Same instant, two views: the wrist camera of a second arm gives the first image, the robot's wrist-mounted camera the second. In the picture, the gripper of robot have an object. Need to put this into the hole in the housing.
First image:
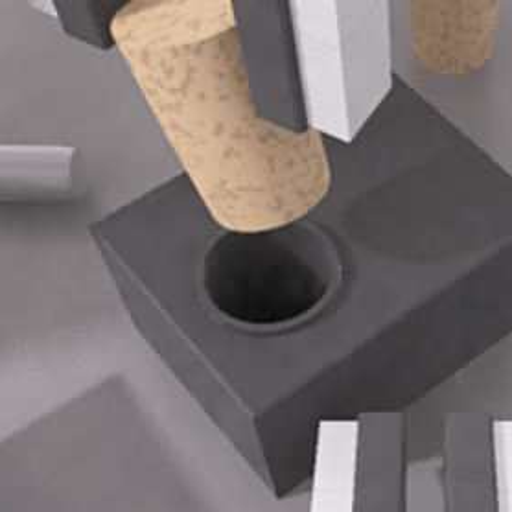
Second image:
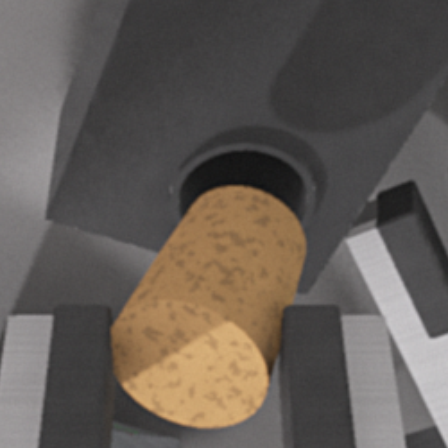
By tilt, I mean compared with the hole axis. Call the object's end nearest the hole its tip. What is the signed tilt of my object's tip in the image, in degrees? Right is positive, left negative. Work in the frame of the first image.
9°
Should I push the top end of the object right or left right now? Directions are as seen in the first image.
Right
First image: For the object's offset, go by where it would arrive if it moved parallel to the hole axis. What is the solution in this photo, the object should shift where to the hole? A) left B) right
A
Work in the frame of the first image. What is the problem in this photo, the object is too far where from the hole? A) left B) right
B
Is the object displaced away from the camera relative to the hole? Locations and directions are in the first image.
Yes
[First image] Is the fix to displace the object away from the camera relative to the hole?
No
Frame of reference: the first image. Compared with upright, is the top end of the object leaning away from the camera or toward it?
away
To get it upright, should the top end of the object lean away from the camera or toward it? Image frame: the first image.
toward
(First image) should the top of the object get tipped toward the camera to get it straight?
yes
